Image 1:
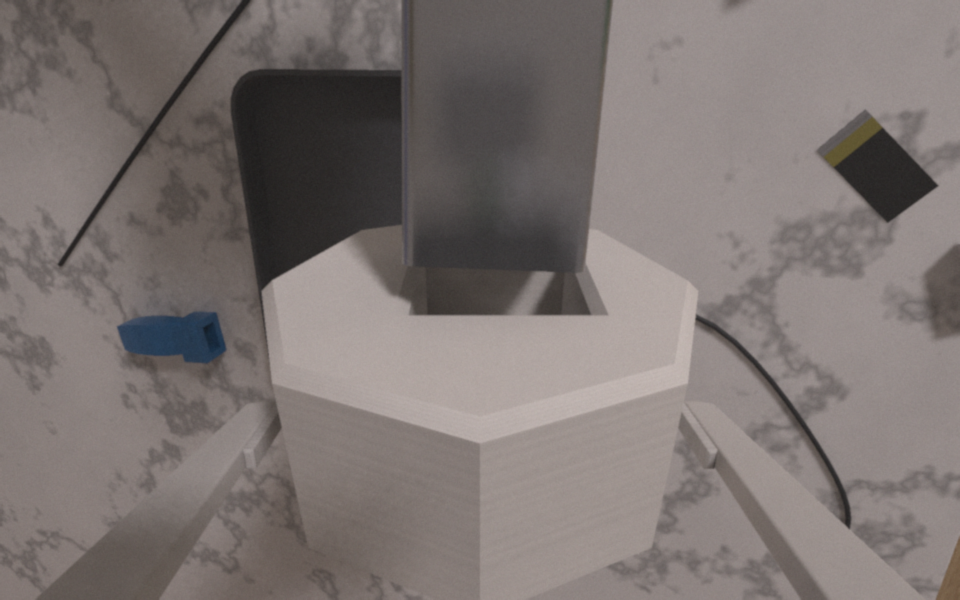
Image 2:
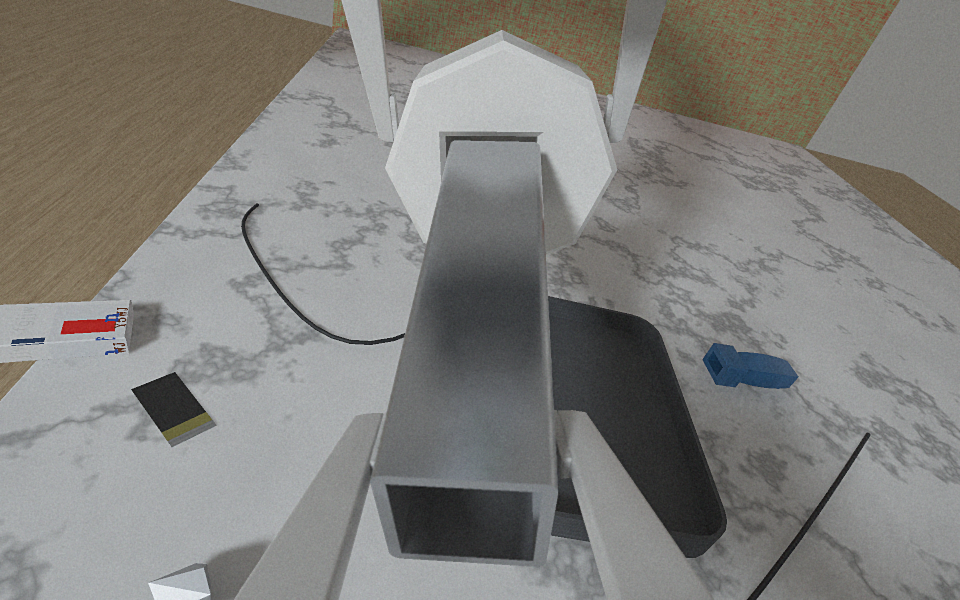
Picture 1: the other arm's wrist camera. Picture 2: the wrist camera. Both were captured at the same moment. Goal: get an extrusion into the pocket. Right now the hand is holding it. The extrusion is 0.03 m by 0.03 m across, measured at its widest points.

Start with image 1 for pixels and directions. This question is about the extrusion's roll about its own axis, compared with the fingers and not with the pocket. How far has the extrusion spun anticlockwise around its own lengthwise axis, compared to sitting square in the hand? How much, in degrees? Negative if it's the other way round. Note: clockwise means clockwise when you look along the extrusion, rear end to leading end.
1

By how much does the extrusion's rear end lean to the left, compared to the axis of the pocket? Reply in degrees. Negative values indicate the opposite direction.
-2

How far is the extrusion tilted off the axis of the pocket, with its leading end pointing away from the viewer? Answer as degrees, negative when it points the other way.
-9

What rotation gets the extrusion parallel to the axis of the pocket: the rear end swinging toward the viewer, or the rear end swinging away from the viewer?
toward

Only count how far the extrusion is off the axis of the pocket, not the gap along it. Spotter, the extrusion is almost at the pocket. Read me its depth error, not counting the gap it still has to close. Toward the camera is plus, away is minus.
+2.0 mm

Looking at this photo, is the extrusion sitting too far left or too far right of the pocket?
It's sitting too far left.

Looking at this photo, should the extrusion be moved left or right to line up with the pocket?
It should be moved right.

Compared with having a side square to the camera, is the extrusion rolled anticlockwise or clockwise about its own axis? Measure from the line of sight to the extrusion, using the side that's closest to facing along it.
anticlockwise
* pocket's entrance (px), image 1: (497, 271)
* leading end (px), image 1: (491, 249)
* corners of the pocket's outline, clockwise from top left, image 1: (423, 241), (567, 241), (594, 309), (406, 309)
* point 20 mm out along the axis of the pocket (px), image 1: (499, 168)
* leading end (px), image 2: (494, 182)
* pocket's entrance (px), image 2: (490, 182)
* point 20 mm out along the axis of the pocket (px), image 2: (490, 203)
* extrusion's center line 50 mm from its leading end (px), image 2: (486, 271)
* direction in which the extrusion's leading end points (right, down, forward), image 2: [0.06, -0.66, 0.75]
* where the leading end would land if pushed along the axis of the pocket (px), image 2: (494, 177)
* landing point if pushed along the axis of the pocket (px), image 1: (491, 275)

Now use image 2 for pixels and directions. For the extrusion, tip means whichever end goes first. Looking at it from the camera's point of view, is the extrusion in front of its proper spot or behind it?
front

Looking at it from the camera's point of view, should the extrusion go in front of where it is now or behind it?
behind

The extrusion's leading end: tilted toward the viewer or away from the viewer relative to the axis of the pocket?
toward

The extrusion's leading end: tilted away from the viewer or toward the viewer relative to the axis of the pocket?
toward
